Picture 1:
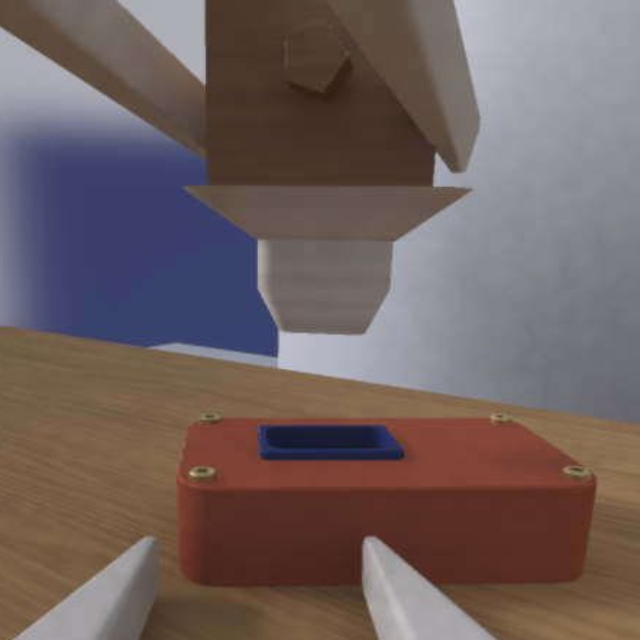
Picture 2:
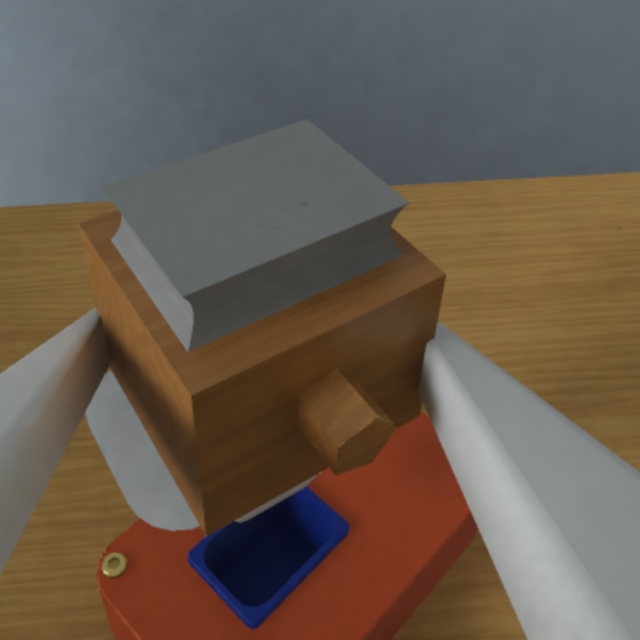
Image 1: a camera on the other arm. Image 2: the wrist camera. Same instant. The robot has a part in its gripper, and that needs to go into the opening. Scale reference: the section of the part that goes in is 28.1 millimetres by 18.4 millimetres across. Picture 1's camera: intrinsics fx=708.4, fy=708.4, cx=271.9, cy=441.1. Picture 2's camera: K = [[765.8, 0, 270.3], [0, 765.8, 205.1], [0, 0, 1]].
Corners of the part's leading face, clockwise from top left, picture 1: (277, 332), (286, 325), (367, 328), (364, 335)
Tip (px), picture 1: (323, 330)
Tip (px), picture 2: (260, 480)
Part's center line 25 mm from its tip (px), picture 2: (258, 403)
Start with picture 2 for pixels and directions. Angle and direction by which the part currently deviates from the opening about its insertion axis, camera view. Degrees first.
13° clockwise
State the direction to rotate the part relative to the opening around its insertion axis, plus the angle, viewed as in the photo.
counterclockwise, 13°
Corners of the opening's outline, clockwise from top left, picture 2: (194, 554), (284, 473), (342, 525), (252, 616)
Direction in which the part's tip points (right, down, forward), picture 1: [-0.01, 0.96, 0.29]
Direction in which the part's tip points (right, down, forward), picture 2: [0.00, 0.79, 0.62]
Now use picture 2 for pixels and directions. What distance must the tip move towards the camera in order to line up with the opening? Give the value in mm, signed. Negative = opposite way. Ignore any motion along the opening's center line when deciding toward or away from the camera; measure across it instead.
-0.5
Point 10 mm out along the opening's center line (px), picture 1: (329, 394)
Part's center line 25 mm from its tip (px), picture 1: (327, 212)
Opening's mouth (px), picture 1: (327, 437)
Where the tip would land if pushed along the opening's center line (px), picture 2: (261, 542)
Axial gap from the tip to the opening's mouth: 24.6 mm
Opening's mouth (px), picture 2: (269, 539)
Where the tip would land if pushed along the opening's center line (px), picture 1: (319, 435)
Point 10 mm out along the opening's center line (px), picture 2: (269, 515)
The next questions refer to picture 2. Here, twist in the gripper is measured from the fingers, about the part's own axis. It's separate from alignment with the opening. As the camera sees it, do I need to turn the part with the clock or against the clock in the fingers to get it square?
with
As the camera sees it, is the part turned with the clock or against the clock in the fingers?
against
